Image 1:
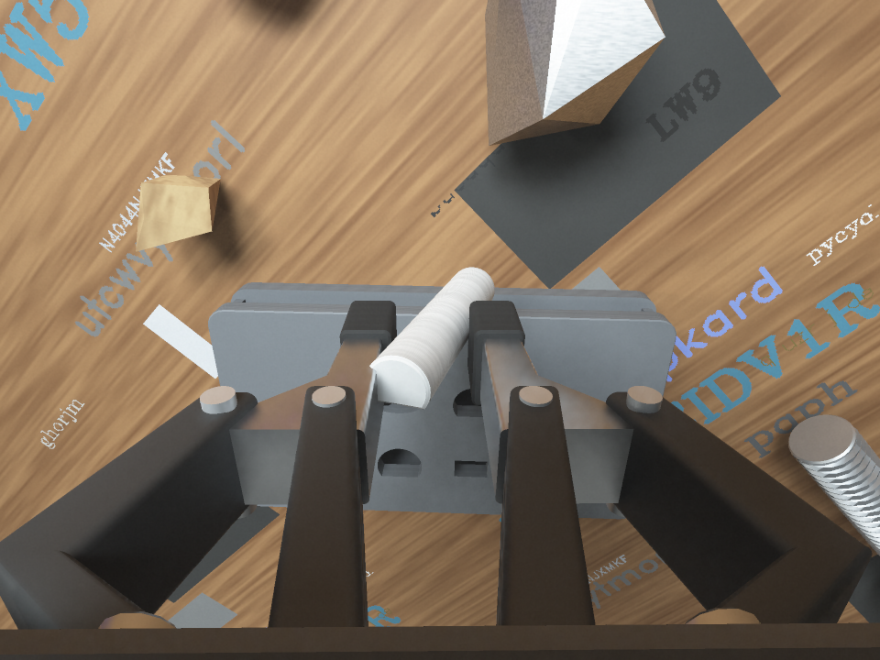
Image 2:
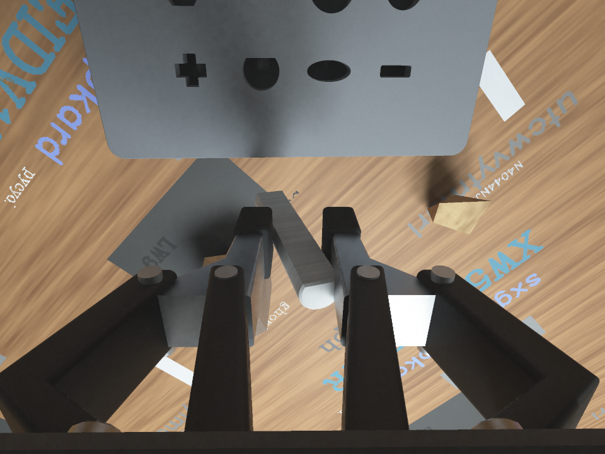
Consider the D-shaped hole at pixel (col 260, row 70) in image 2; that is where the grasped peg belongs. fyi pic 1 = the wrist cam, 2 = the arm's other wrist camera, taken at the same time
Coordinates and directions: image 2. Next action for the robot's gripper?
Tilt the grasped peg's tail end 14.1 deg left and 3.0 deg toward the top of the picture, pivoting on its tip. Shift the grasped peg 1.4 mm left and 43.6 mm toward the top of the picture. Then slide it straight in.
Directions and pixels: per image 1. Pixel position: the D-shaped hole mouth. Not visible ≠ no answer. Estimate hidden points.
(473, 406)
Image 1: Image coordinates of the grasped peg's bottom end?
(473, 288)
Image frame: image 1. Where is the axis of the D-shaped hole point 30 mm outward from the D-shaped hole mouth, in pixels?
(475, 471)
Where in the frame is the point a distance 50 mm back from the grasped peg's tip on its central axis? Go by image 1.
(407, 373)
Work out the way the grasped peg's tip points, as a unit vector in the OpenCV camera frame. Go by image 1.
[0.28, -0.36, 0.89]
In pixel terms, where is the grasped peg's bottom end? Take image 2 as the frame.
(269, 199)
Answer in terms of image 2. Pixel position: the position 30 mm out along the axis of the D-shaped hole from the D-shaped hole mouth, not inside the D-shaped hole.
(256, 77)
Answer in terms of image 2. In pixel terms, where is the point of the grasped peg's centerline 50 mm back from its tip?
(314, 279)
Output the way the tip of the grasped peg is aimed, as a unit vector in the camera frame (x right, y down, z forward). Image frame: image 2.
[-0.31, -0.47, 0.83]
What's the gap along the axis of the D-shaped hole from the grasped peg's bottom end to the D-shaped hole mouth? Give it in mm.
11.0 mm
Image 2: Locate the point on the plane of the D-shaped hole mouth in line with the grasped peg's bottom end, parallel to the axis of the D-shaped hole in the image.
(270, 188)
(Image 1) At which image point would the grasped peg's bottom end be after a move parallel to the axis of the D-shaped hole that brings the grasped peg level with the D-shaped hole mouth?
(472, 273)
